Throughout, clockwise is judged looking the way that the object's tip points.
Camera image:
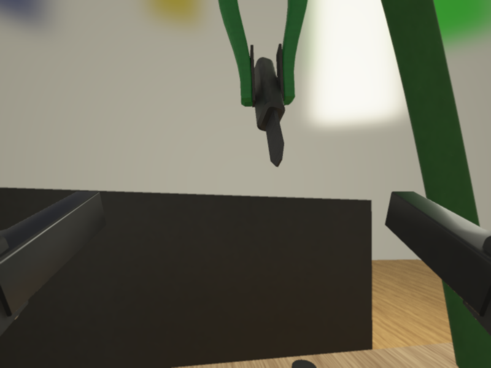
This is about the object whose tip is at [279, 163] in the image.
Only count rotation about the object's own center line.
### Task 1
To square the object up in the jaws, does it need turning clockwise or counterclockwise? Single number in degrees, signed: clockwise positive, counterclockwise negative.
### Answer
+19
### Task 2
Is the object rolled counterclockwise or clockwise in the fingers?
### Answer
counterclockwise
